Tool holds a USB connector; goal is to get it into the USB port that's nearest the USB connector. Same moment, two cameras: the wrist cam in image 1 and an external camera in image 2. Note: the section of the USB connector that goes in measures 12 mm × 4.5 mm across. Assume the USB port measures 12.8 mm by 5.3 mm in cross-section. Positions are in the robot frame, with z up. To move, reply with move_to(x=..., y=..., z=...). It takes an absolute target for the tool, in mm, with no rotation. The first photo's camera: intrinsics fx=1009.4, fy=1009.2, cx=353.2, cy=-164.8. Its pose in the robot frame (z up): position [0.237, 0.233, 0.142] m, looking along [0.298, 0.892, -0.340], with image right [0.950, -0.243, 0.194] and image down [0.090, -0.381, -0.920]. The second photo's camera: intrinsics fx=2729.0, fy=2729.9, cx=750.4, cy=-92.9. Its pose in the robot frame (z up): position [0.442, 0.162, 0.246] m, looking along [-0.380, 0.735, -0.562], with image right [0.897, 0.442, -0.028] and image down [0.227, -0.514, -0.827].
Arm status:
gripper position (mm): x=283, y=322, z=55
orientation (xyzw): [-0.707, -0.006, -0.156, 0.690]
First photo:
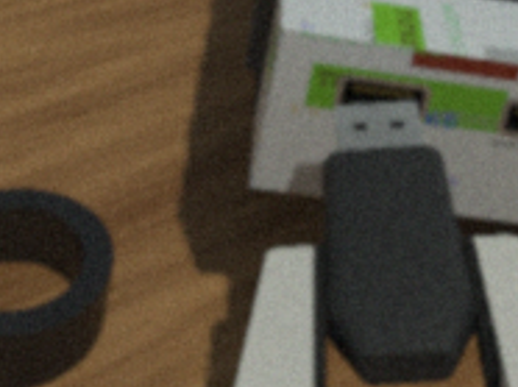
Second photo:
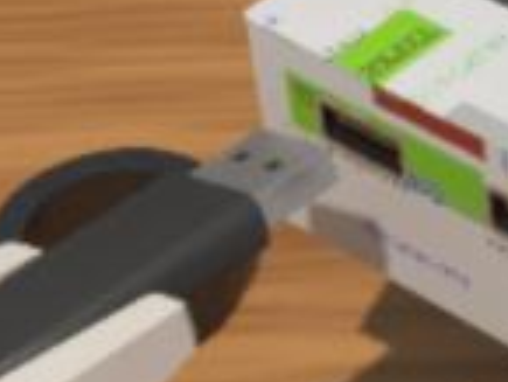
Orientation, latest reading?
[-0.707, -0.006, -0.156, 0.690]
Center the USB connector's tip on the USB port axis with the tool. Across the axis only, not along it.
move_to(x=285, y=322, z=53)
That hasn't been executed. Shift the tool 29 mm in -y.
move_to(x=283, y=293, z=55)
